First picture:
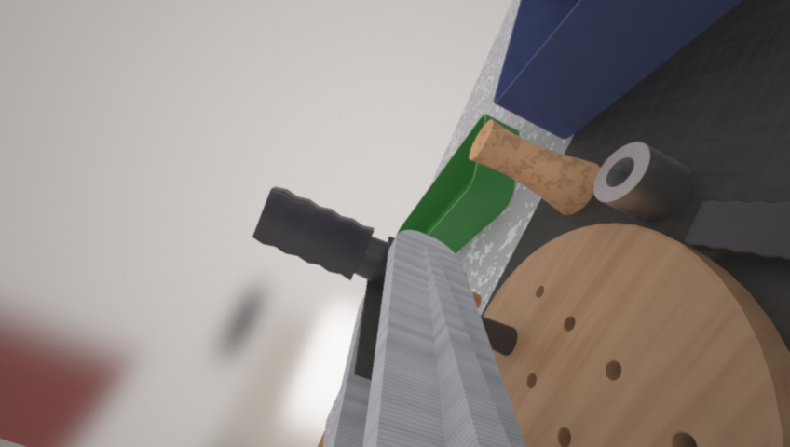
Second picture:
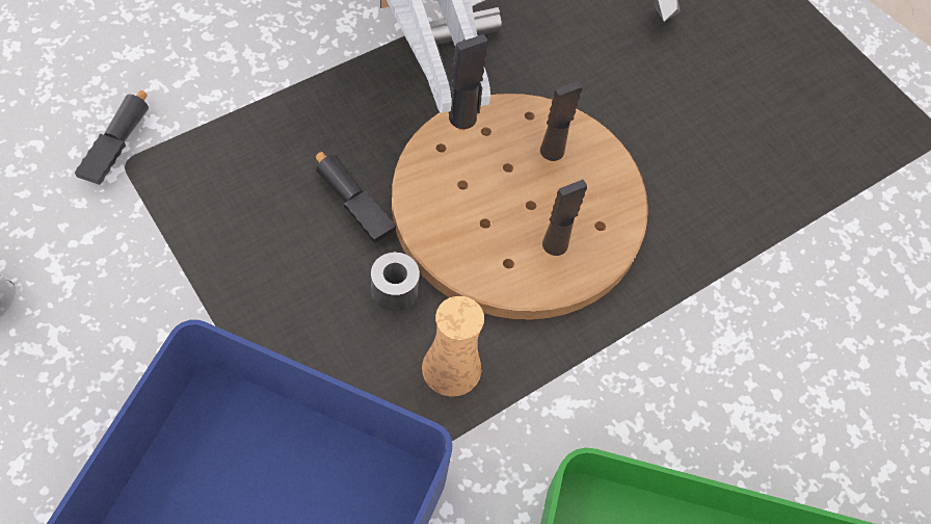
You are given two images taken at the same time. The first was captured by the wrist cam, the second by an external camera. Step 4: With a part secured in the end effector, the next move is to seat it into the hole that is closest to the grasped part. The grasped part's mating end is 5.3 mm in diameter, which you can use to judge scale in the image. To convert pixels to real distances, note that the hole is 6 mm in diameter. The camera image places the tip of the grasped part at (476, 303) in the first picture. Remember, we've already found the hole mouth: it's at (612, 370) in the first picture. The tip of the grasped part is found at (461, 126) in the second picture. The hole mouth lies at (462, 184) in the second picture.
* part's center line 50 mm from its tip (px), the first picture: (312, 232)
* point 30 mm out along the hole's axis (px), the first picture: (531, 335)
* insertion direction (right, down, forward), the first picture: [0.90, 0.41, 0.13]
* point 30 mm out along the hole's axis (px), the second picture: (467, 153)
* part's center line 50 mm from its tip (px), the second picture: (469, 61)
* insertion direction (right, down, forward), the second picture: [-0.08, 0.48, 0.87]
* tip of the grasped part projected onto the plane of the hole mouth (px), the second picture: (455, 182)
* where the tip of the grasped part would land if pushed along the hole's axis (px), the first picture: (624, 367)
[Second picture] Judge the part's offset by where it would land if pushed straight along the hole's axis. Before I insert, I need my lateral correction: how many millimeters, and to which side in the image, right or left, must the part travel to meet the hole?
4.4 mm, right
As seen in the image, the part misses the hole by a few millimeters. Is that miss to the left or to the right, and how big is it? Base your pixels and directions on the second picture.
To the left, 4.4 mm
